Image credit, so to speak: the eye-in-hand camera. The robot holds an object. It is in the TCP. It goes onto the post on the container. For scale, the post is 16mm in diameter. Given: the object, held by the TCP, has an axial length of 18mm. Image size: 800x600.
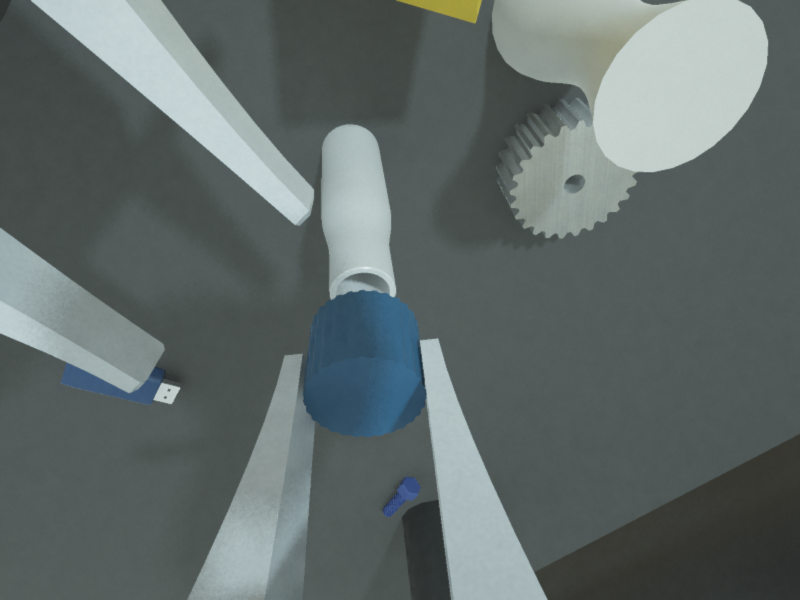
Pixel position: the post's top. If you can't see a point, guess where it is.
(363, 293)
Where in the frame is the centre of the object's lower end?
(364, 331)
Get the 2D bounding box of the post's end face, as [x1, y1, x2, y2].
[330, 267, 396, 317]
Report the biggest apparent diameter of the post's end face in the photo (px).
66 px
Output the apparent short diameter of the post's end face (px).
50 px
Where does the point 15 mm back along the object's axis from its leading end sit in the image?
(365, 386)
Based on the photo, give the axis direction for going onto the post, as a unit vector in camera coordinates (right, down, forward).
[-0.11, -0.66, 0.74]
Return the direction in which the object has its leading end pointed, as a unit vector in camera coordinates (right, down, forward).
[-0.06, -0.63, 0.77]
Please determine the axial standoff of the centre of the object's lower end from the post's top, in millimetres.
17.3 mm
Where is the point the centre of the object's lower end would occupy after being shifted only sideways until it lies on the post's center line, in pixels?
(367, 346)
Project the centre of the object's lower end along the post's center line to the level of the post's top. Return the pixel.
(360, 279)
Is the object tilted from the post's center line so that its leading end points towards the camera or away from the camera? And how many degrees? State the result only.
Away, 2.7°
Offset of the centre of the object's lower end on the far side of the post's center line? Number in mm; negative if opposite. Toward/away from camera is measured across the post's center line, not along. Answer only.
-4.4
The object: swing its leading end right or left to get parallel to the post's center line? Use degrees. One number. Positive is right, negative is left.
-3.1
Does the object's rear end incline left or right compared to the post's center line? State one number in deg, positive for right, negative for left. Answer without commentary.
-3.1
